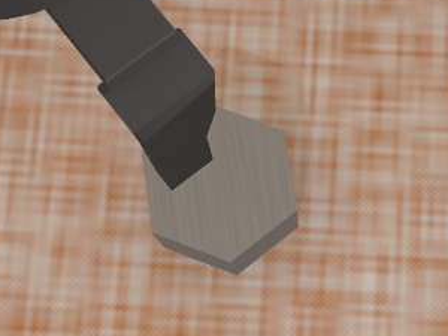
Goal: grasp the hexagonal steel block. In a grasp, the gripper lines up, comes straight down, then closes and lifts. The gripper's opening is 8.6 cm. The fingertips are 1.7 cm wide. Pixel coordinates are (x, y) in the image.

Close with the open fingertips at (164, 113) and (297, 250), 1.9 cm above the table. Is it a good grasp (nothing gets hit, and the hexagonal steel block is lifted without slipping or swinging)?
Yes
